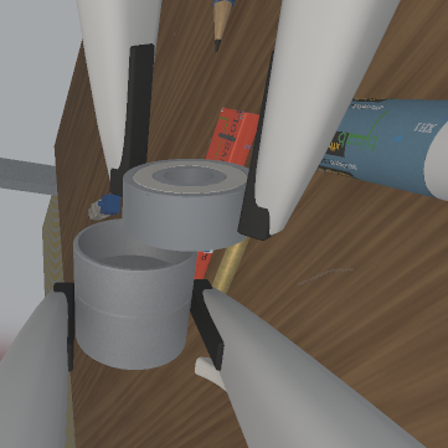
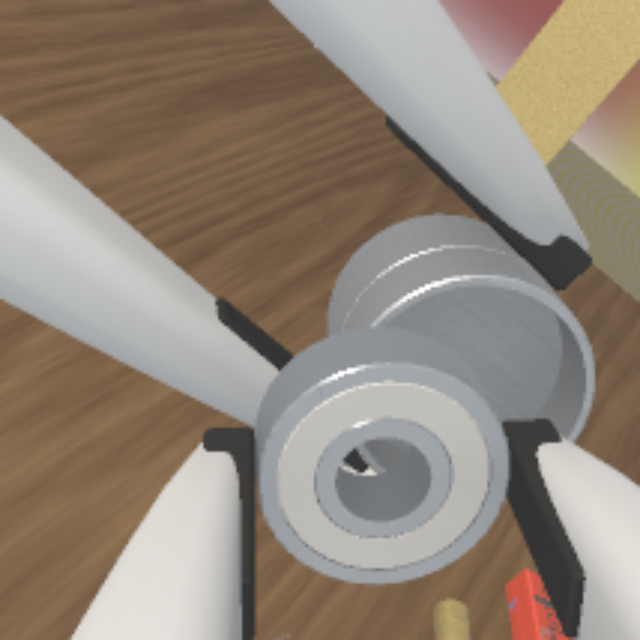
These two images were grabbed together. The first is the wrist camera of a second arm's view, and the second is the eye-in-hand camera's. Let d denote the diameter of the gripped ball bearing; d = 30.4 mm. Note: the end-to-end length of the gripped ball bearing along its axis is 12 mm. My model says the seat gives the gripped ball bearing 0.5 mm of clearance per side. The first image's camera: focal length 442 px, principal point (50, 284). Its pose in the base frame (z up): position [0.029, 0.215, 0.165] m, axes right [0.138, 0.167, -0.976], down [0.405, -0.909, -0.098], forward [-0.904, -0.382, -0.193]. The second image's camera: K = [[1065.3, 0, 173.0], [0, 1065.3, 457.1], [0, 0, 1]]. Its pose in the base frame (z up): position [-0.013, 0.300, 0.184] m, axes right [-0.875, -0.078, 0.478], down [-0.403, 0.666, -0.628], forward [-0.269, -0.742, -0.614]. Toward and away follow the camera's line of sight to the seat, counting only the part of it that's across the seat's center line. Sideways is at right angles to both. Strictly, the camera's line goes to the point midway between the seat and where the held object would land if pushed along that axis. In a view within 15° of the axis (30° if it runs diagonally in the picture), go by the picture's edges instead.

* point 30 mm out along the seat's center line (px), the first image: (139, 129)
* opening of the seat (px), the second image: (468, 395)
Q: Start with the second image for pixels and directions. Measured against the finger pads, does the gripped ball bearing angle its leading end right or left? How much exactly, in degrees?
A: 2.2 degrees left
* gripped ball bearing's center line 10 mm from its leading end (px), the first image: (187, 185)
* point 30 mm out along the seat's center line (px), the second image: (518, 503)
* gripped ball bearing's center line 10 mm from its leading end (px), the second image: (380, 471)
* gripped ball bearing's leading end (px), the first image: (184, 224)
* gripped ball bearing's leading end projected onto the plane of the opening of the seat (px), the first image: (180, 255)
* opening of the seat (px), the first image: (134, 241)
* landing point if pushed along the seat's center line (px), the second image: (363, 409)
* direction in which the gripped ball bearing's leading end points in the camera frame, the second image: [0.03, -0.45, 0.89]
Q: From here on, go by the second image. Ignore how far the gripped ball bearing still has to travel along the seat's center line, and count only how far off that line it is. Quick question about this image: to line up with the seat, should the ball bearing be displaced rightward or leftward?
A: It should be displaced rightward.
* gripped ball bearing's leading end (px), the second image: (369, 436)
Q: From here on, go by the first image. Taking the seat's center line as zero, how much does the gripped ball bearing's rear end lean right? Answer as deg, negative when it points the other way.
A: -1.3
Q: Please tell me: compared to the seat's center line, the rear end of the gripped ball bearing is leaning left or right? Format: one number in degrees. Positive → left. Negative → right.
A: +1.3
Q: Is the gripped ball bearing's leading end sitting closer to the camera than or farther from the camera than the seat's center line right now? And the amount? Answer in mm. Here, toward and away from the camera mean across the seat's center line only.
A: 7.0 mm closer
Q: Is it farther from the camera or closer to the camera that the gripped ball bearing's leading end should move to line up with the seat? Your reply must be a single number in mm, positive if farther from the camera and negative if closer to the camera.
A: +7.0
